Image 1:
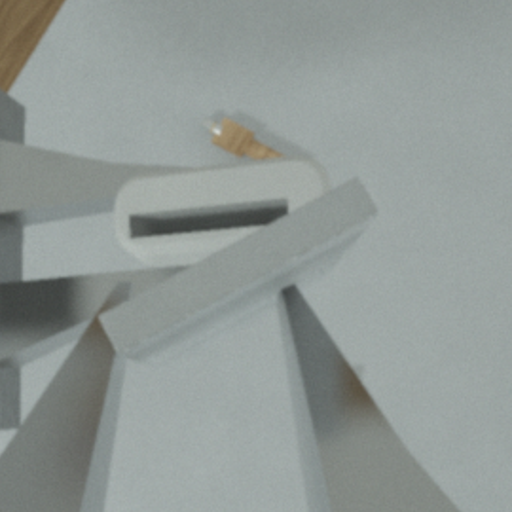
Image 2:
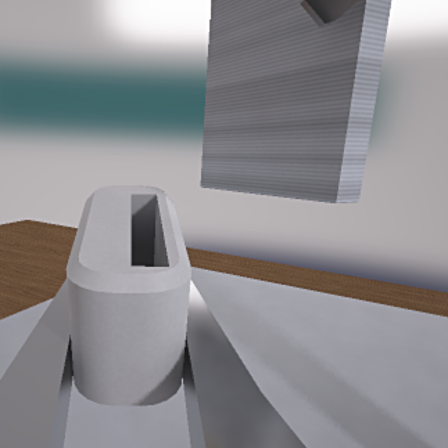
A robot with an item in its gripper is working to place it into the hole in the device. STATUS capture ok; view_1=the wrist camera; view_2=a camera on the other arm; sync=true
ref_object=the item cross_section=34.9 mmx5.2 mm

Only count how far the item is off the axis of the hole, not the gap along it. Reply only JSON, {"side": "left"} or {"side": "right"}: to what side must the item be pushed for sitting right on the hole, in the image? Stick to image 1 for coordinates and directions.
{"side": "left"}
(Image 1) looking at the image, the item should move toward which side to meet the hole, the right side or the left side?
the left side
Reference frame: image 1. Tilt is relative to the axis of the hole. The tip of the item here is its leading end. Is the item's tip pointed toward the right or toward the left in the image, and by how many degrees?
Toward the left, 11.8°
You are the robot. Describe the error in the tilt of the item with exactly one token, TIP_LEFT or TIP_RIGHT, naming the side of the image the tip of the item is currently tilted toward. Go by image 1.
TIP_LEFT
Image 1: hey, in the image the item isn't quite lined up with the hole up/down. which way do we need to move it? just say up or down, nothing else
up
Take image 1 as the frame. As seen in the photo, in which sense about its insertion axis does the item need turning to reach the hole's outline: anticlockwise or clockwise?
clockwise
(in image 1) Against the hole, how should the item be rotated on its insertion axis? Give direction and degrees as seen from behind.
Clockwise 26.7°
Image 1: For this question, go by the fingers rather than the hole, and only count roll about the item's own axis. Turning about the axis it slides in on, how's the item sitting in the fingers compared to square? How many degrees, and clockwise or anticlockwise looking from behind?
28.4 degrees anticlockwise
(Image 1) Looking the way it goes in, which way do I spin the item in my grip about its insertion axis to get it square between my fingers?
Clockwise
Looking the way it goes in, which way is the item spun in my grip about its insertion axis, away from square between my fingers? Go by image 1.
Counterclockwise
